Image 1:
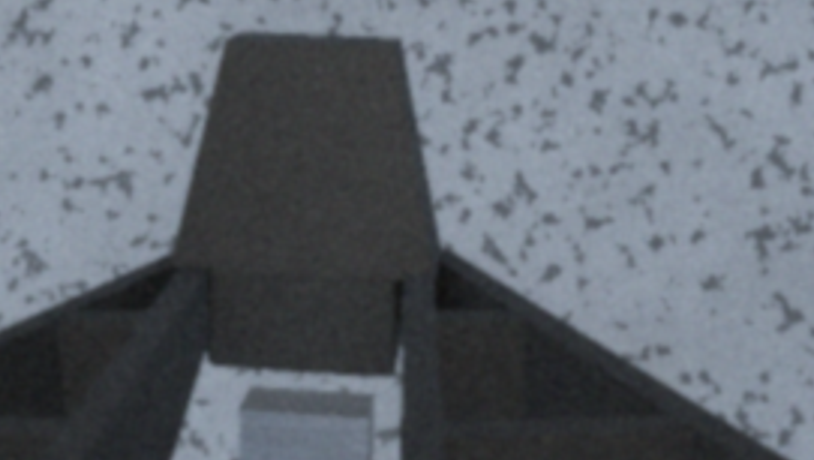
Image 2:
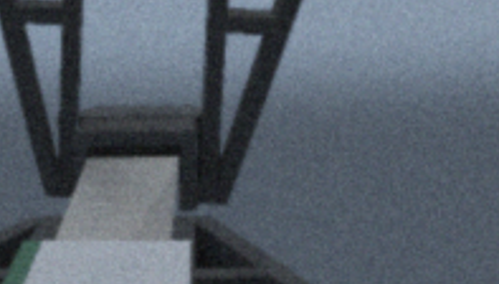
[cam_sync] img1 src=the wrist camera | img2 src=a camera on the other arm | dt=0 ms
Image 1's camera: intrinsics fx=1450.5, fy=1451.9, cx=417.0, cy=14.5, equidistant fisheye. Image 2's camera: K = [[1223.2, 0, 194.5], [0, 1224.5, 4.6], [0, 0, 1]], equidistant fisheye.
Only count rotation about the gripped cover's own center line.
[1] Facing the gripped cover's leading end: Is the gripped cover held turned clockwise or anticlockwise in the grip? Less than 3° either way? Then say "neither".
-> Anticlockwise

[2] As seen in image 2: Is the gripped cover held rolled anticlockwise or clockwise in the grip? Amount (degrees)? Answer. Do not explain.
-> Anticlockwise, 4°

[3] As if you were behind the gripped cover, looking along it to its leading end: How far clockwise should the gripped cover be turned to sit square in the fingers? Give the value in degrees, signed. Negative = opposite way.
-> -4

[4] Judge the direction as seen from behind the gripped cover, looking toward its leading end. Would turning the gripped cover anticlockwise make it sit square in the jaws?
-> Yes
